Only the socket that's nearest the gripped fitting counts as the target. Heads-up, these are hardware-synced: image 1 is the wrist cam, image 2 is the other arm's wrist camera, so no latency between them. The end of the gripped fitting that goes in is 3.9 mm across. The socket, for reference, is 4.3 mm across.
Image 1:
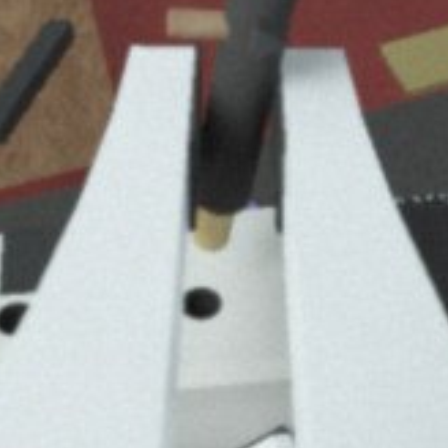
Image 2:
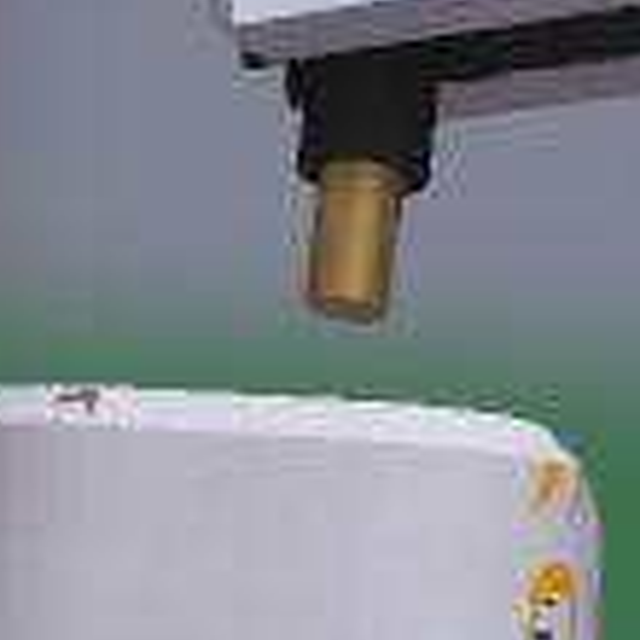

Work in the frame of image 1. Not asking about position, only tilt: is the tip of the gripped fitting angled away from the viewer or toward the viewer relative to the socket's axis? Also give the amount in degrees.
0.8° away
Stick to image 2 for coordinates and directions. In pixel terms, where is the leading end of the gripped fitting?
x=346, y=309
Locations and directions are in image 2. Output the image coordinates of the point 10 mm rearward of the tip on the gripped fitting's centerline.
x=371, y=102
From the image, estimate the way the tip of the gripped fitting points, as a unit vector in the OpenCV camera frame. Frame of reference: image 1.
[-0.15, 0.83, 0.54]
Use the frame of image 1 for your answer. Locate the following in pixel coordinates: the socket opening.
x=200, y=303
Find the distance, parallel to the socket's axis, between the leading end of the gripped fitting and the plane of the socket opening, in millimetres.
6.9 mm
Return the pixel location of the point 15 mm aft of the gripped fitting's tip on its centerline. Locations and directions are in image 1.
x=233, y=130
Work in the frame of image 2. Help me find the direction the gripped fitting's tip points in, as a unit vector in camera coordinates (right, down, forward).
[-0.13, 0.97, -0.19]
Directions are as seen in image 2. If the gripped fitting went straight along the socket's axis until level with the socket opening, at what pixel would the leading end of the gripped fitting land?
x=335, y=460
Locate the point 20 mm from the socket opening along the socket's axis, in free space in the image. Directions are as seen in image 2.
x=417, y=17
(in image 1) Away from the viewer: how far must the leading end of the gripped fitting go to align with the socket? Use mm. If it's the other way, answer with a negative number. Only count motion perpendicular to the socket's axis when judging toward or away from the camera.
-2.6
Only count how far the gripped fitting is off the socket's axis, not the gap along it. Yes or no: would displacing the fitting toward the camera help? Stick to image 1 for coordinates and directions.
Yes
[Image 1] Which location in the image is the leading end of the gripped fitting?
x=210, y=238
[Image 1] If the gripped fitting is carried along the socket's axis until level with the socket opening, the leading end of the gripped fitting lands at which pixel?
x=210, y=284
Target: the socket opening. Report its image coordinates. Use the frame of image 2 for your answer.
x=386, y=461
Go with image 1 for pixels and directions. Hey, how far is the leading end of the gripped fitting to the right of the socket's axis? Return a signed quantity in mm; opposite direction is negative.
1.0
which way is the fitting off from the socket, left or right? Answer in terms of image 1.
right
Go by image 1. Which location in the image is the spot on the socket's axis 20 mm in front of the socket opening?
x=199, y=159
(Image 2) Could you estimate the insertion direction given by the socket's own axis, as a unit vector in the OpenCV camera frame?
[-0.07, 1.00, -0.05]
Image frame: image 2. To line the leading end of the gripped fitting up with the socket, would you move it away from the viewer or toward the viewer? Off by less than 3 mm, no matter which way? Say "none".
none
